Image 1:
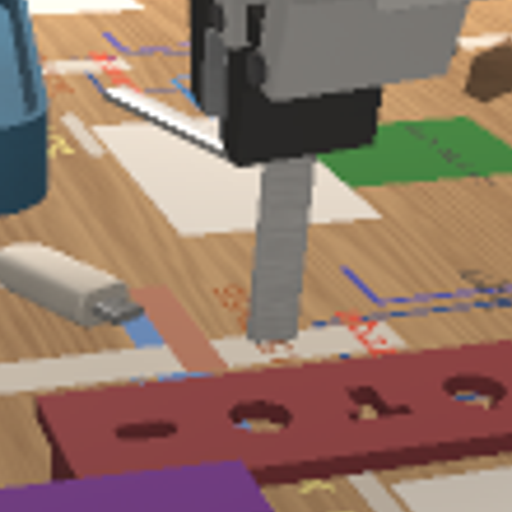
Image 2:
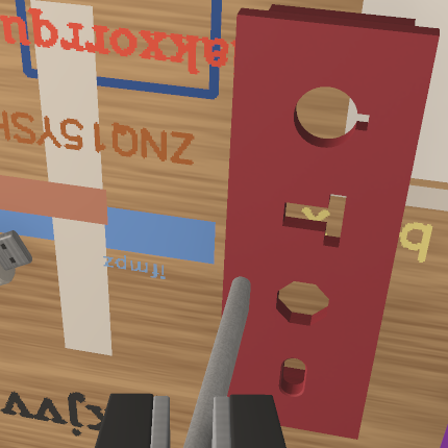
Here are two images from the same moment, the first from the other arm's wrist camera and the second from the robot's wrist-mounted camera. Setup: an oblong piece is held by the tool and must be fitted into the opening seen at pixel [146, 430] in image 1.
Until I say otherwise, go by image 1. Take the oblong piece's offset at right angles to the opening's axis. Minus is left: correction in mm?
-19.6 mm
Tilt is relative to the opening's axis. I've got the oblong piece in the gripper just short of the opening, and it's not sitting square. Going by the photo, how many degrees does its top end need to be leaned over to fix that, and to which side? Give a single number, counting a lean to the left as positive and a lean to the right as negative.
2°
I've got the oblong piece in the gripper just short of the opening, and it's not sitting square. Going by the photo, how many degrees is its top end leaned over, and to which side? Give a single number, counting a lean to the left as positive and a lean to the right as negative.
-2°
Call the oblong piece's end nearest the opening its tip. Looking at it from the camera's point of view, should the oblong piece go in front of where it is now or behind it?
front
